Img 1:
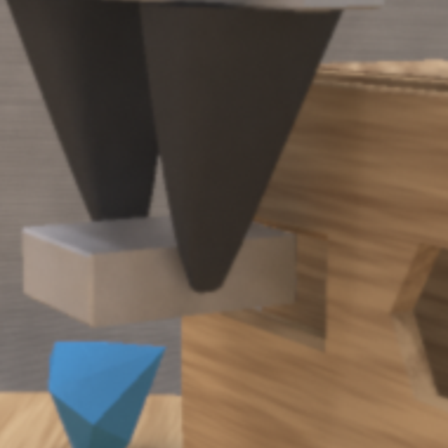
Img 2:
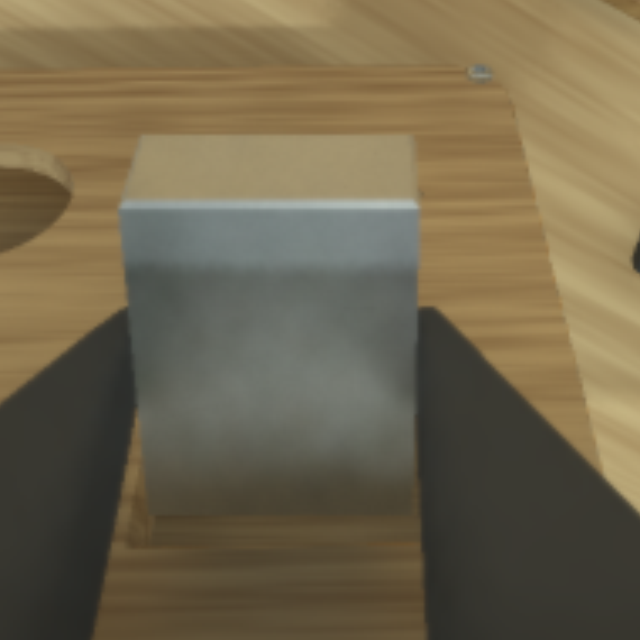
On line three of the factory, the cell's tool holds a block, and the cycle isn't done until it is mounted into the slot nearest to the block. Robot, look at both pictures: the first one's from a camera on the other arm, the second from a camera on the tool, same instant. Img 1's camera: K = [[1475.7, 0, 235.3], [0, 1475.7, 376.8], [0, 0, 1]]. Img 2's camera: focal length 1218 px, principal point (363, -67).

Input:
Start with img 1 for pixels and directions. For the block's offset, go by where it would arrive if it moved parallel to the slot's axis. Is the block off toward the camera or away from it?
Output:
toward
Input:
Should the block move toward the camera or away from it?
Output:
away
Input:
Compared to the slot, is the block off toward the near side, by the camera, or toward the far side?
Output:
Toward the near side, 2.9 mm.
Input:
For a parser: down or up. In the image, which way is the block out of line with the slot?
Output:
up
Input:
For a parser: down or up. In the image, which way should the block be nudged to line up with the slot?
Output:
down
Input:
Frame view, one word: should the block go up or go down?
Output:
down
